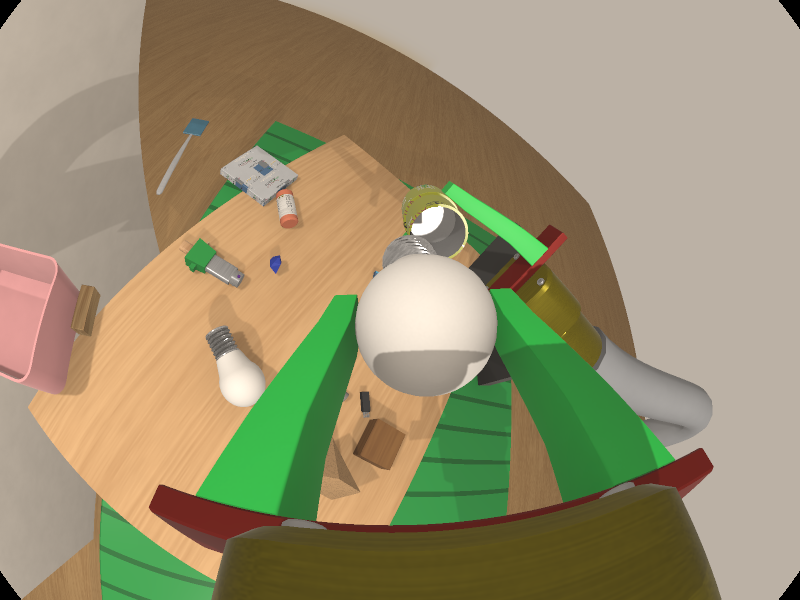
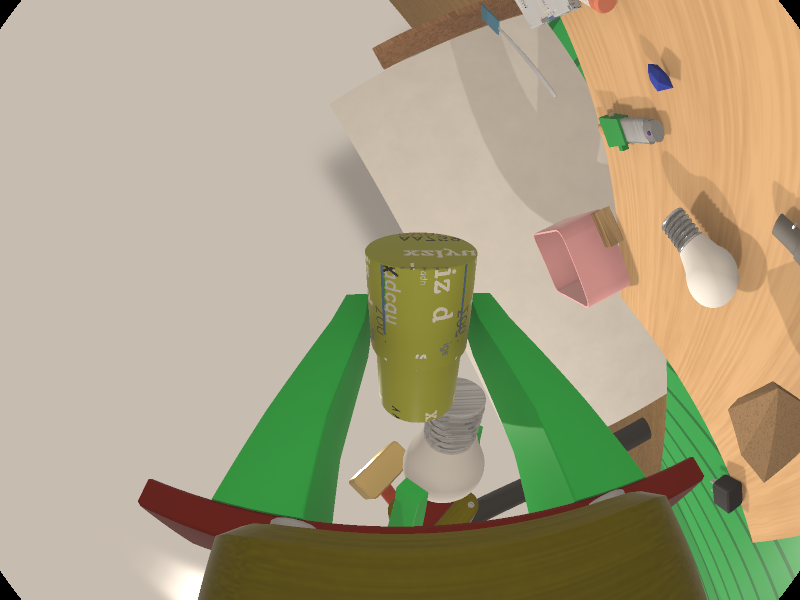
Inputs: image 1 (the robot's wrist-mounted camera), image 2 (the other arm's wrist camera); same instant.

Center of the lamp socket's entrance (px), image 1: (438, 233)
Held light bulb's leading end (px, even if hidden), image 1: (409, 259)
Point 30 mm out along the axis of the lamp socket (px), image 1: (449, 255)
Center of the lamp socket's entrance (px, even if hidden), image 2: (417, 393)
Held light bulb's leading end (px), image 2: (457, 395)
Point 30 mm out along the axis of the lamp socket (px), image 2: (415, 436)
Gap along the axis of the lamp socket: 6.5 mm
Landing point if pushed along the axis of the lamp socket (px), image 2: (459, 384)
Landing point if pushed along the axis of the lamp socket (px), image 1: (408, 254)
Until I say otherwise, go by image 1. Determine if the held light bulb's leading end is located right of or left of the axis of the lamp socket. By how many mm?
Left, 16.9 mm
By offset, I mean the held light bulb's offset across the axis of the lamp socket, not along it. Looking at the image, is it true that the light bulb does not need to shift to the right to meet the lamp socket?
No
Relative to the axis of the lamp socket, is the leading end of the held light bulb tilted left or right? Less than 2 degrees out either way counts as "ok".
Left
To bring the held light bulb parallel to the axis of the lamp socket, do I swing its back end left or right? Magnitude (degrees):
Left, 2.4 degrees
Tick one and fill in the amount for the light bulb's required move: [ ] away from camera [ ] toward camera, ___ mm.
Toward camera, 6.2 mm
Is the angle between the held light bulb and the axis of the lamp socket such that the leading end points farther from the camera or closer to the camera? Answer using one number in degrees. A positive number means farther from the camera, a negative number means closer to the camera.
-1.4
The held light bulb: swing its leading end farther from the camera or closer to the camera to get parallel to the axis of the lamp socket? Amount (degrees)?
Farther, 1.4 degrees
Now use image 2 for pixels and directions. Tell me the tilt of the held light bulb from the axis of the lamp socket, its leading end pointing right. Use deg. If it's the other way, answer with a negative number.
0.8
